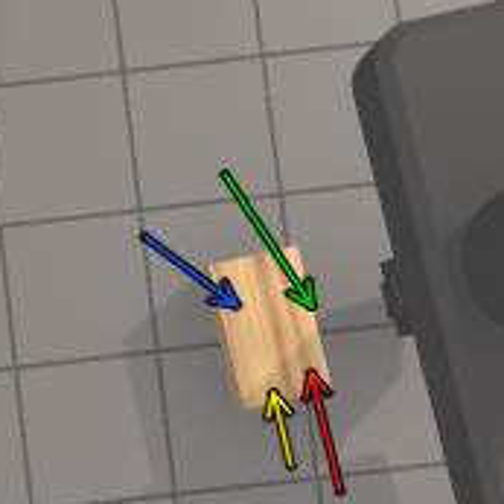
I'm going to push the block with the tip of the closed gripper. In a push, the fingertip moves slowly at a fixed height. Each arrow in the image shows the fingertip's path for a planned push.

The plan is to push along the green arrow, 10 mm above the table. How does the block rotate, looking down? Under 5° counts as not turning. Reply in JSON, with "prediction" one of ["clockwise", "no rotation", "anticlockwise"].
{"prediction": "clockwise"}
